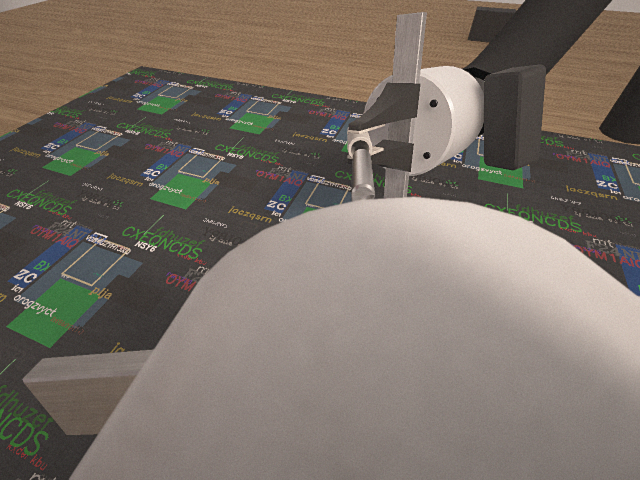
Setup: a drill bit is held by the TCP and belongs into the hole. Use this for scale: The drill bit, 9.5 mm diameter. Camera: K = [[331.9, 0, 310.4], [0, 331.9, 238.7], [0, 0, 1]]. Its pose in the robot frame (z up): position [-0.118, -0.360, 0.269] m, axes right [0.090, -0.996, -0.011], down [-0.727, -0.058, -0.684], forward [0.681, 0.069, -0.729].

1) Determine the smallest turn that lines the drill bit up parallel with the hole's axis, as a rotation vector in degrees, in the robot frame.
[0, 4, 1]
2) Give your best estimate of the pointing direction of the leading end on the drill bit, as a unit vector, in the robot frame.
[0.97, -0.02, -0.25]
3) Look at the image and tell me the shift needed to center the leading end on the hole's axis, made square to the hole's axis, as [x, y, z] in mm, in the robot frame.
[0.0, 0.1, 0.1]
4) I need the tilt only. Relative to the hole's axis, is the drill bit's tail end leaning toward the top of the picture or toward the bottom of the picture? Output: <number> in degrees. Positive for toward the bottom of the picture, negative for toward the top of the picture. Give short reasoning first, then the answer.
Leading end at (361, 157)
30 mm back along its center line: (362, 179)
If it were straight, that would be at (364, 175)
The difference has a component of 4.0 px toward the bottom of the picture
At about 2.18 px/mm, that's 4.0 / 2.18 = 1.8 mm
Its tail end leans asin(1.8 / 30) = 3° that way, so its leading end points toward the top of the picture
Final answer: +3
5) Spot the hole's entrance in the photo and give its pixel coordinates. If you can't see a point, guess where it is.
(360, 149)
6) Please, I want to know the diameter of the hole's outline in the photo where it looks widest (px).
19
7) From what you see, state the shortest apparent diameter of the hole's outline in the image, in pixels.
18
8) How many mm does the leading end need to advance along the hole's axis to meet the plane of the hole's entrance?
Unclear when looking along the axis: roughly 13 to 33 mm. A look from the side would help.
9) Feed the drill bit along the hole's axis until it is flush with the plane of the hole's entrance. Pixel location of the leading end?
(360, 149)
